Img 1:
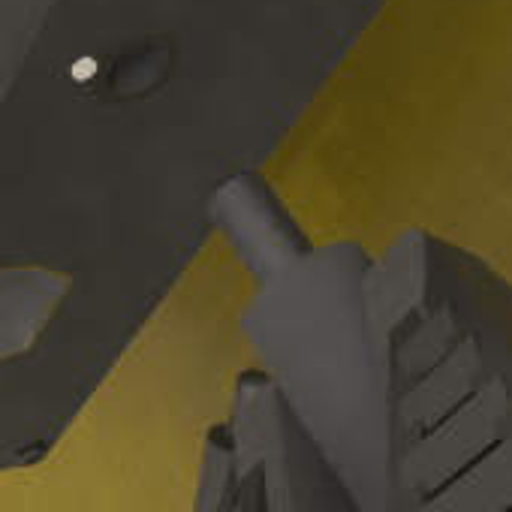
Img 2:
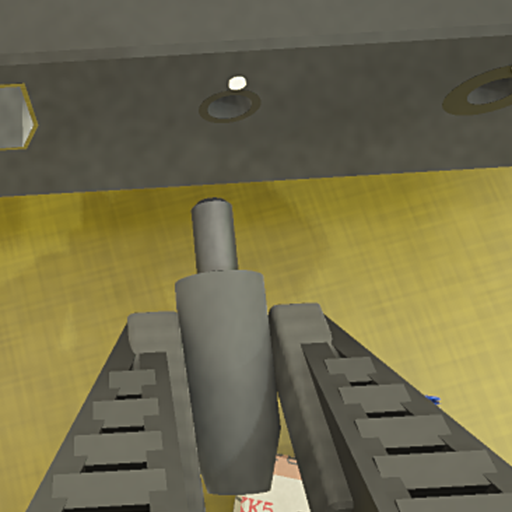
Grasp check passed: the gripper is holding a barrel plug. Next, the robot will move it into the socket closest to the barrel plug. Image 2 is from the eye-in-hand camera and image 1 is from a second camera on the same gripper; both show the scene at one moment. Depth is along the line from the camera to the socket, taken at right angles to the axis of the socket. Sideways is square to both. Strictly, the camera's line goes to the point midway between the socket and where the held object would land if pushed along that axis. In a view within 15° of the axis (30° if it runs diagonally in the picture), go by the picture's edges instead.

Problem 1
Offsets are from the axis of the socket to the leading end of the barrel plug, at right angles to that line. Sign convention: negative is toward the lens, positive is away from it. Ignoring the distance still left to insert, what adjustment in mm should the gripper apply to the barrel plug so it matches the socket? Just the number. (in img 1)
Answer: -5.7
